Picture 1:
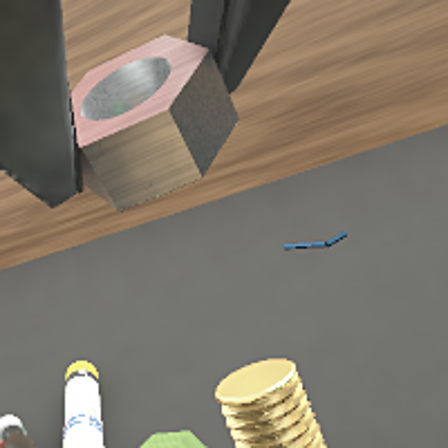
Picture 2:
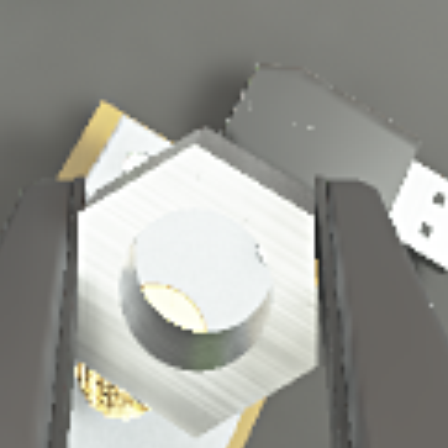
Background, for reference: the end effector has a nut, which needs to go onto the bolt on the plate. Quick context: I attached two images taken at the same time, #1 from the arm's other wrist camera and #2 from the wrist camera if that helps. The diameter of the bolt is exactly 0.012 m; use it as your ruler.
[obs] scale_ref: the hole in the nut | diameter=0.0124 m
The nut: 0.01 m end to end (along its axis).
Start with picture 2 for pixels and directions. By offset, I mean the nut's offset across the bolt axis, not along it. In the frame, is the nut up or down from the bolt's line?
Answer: It's up from the line in the frame.
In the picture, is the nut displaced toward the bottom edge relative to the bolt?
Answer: No
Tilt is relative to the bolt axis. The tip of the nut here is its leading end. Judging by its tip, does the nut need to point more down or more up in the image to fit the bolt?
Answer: down
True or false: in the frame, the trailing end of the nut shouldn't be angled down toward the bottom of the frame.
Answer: True
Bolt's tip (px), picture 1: (254, 378)
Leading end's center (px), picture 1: (160, 154)
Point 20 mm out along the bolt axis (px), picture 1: (201, 243)
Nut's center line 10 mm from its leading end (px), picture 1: (125, 89)
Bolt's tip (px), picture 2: (155, 341)
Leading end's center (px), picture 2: (205, 256)
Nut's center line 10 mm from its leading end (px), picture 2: (195, 288)
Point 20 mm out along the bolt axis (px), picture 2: (181, 322)
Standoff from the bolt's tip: 32.1 mm
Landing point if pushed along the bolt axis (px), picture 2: (159, 300)
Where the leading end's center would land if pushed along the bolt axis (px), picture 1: (244, 370)
